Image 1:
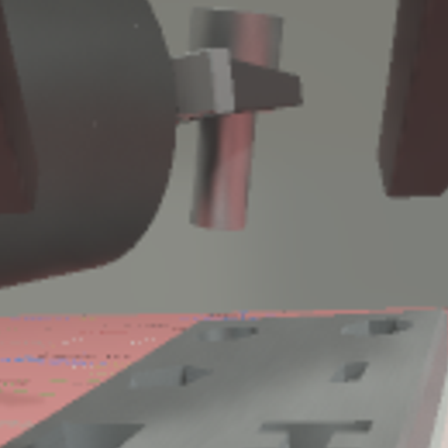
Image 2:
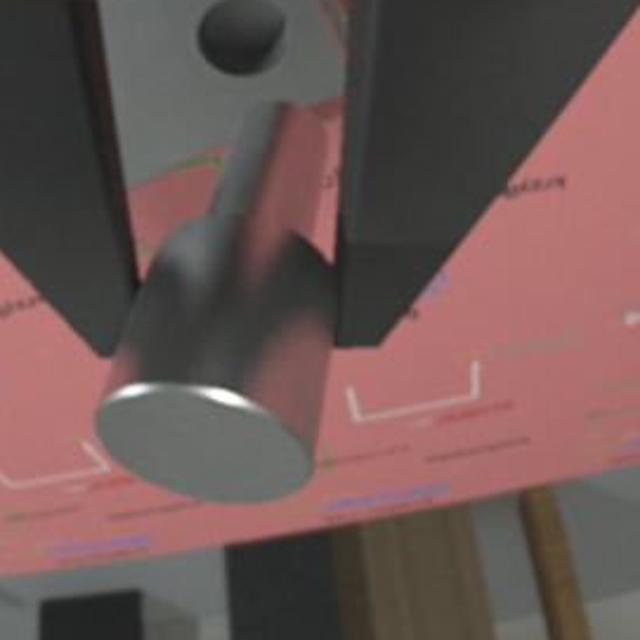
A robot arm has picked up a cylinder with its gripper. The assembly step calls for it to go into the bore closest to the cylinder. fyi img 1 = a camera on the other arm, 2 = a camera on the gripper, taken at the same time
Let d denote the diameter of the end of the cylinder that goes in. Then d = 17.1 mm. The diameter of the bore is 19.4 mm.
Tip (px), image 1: [217, 224]
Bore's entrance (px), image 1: [226, 333]
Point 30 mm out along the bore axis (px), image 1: [215, 234]
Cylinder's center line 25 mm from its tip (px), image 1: [225, 142]
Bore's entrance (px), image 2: [243, 36]
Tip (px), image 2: [281, 140]
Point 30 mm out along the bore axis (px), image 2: [249, 104]
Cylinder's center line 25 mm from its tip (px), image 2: [257, 233]
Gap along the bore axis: 32.1 mm
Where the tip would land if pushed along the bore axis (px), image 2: [269, 63]
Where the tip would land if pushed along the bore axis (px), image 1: [228, 327]
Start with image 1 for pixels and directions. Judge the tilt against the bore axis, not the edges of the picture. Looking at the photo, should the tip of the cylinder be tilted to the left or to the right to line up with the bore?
To the right.
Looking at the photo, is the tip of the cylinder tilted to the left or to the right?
To the left.
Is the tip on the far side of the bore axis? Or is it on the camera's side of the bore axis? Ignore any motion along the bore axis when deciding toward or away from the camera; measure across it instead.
Far side
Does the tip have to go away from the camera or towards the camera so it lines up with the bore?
Towards
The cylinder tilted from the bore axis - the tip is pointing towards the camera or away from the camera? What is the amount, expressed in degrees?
Away, 6.8°
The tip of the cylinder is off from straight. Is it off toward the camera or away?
away
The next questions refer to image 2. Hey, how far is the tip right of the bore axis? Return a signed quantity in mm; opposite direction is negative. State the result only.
4.8
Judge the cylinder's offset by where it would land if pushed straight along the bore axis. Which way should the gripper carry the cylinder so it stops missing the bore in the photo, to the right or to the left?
It should carry it to the left.
